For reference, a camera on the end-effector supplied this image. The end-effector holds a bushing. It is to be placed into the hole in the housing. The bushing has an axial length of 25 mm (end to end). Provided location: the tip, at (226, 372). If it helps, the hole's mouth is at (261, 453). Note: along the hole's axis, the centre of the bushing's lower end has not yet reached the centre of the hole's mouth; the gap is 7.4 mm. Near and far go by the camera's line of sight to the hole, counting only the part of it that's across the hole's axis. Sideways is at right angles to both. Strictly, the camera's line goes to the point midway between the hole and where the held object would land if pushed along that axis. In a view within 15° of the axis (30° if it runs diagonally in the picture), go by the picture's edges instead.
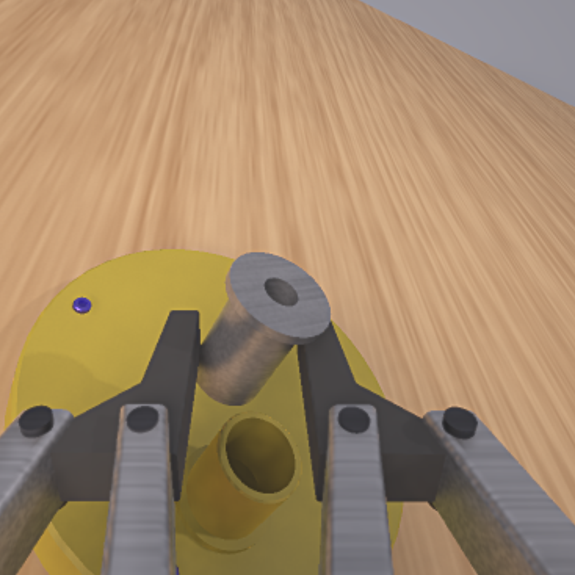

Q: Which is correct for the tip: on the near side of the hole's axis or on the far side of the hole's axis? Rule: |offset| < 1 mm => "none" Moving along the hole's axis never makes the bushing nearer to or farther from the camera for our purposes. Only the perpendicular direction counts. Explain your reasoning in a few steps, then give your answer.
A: Tip at (226, 372), hole at (261, 453)
Gap along the axis ≈ 7.4 mm
Pushed straight in, it lands at (213, 392)
Its miss has a component of 14.9 px to the far side
Scale that way ≈ 3.95 px/mm
Offset = 14.9 / 3.95 = 3.8 mm
=> far side
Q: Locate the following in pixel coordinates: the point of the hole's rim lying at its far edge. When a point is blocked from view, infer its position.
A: (277, 428)
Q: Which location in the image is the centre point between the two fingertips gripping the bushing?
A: (248, 331)
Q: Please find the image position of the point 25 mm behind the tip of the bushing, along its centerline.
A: (280, 292)
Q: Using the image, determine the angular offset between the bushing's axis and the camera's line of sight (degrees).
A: 43 degrees
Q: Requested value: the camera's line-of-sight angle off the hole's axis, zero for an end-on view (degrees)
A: 37 degrees
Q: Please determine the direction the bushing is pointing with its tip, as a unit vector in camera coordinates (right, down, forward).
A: [-0.42, 0.74, 0.52]
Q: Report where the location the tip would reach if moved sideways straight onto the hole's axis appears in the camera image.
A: (276, 435)
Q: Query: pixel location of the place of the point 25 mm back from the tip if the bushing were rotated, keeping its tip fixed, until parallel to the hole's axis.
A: (278, 295)
